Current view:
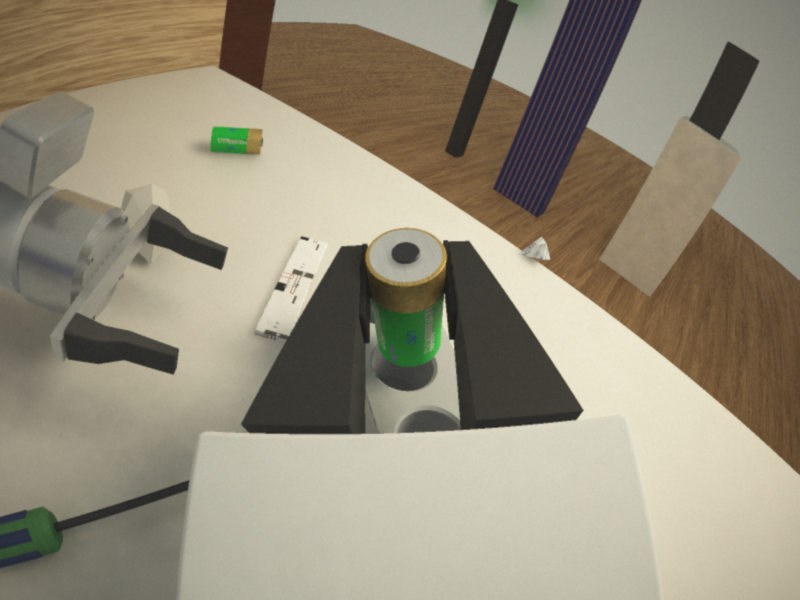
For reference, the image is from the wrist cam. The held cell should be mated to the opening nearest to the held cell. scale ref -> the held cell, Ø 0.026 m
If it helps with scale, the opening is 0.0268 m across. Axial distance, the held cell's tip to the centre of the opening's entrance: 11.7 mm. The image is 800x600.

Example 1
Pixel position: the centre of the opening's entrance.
[403, 363]

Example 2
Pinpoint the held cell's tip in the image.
[409, 339]

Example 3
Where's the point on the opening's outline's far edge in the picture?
[410, 340]

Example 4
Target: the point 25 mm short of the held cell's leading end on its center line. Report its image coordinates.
[407, 302]

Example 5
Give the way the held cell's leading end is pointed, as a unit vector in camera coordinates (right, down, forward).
[0.04, 0.61, 0.79]

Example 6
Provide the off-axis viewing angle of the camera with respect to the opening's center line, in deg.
39.1°

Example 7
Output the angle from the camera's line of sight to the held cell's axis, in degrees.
32.8°

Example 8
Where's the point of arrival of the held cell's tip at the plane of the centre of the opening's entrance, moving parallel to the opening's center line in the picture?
[403, 357]

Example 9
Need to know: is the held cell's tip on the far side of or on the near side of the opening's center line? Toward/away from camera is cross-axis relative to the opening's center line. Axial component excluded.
far side

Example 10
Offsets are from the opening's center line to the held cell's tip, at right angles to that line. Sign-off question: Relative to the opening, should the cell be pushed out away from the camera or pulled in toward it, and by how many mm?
In toward the camera, 3 mm

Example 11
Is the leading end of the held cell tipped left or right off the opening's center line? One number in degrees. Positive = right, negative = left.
10.2

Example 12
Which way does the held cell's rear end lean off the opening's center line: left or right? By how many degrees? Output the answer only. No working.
left, 10.2°

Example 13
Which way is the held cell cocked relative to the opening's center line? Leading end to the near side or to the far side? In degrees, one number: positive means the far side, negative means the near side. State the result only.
11.0

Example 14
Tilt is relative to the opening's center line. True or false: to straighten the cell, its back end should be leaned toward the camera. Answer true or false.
false
